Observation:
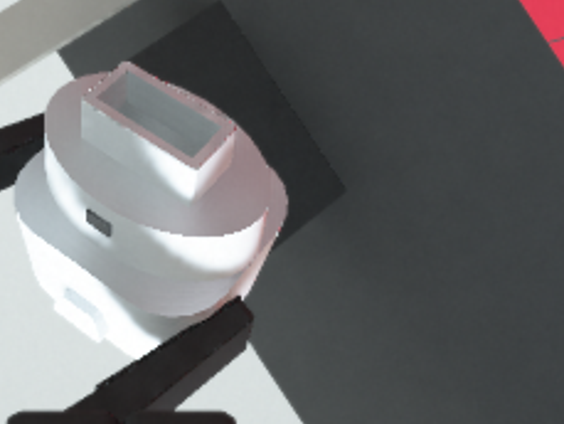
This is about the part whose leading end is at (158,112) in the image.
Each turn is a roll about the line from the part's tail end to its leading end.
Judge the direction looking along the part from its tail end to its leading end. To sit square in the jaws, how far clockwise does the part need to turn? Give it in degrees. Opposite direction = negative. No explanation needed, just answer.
-17
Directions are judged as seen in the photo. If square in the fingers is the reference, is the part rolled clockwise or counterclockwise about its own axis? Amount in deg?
Counterclockwise, 17°
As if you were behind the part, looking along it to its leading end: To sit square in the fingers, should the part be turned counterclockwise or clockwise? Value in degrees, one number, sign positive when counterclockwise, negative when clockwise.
+17
